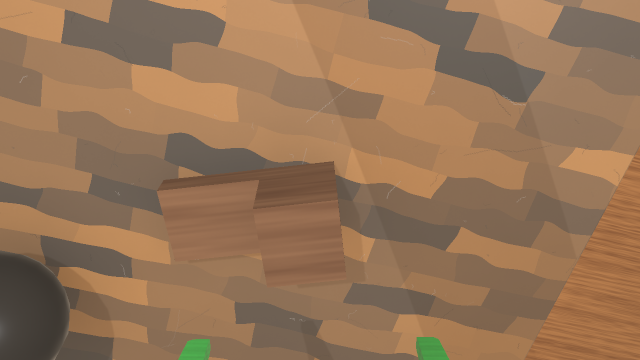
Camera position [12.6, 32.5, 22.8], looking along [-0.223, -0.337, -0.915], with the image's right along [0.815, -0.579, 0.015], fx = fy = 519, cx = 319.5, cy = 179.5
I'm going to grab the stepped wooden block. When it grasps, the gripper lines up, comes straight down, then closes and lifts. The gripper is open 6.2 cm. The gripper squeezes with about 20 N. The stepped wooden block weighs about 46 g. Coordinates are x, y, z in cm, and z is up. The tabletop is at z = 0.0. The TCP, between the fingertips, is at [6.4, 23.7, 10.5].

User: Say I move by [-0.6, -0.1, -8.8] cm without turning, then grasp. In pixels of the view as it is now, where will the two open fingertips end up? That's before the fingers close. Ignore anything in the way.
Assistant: [235, 216] and [370, 216]

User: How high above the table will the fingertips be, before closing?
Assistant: 1.7 cm

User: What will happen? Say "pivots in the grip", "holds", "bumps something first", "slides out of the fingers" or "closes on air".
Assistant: holds
